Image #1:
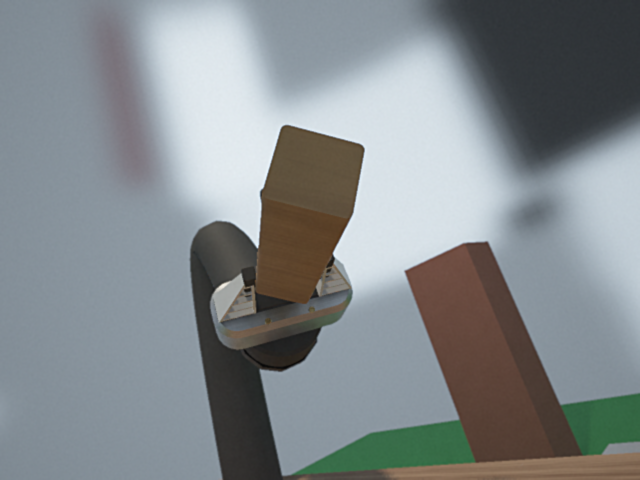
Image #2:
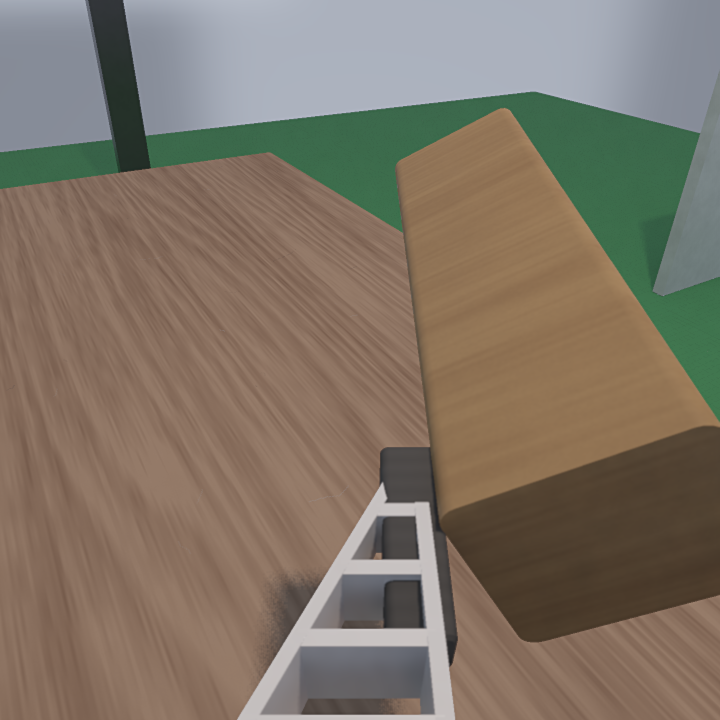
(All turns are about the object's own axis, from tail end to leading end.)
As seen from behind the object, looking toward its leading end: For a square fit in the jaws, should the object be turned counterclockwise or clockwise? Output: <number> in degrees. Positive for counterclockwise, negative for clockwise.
-28
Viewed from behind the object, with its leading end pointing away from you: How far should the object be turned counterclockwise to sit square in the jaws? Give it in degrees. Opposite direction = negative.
-28
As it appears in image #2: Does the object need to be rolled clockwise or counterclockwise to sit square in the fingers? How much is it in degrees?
28° clockwise
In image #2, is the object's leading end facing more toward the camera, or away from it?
away
